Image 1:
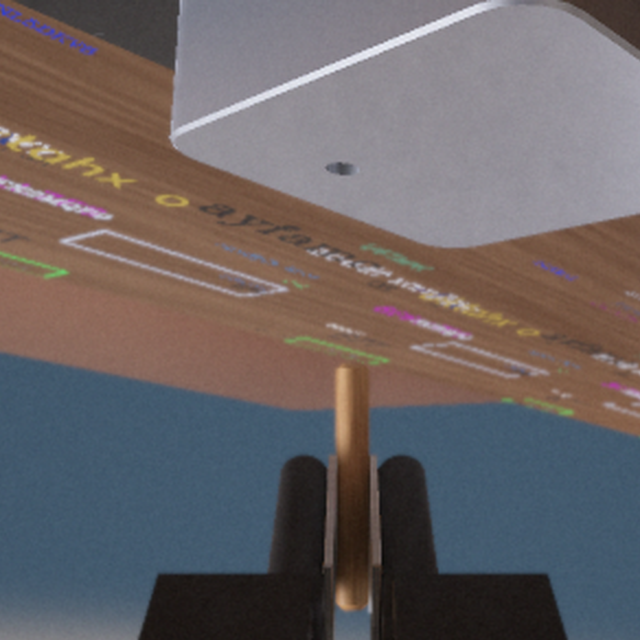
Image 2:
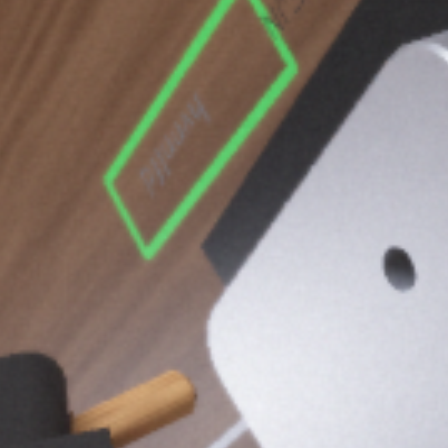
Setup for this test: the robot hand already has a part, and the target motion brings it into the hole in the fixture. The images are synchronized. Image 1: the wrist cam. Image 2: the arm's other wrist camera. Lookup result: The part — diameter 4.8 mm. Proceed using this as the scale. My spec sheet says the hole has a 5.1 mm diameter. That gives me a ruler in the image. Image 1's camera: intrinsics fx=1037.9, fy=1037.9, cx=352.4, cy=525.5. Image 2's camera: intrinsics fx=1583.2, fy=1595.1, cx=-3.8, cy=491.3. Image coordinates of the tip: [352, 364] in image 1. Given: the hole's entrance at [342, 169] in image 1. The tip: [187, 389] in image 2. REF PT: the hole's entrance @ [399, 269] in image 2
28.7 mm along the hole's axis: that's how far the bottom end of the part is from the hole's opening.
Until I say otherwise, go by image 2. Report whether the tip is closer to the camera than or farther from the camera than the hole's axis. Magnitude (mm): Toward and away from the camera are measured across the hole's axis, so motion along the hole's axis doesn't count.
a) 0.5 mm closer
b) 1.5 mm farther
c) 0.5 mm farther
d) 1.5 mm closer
b
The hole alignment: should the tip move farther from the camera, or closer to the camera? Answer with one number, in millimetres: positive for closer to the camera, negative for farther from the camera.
1.5
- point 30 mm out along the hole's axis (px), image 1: [328, 371]
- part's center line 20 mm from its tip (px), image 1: [352, 500]
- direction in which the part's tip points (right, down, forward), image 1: [0.00, -1.00, 0.00]
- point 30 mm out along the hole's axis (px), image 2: [172, 360]
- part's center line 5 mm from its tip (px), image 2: [147, 408]
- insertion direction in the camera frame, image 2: [0.85, -0.35, 0.38]
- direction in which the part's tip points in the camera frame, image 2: [0.85, -0.41, 0.34]
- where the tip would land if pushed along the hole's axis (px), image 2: [401, 300]
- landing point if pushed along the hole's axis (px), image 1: [366, 170]
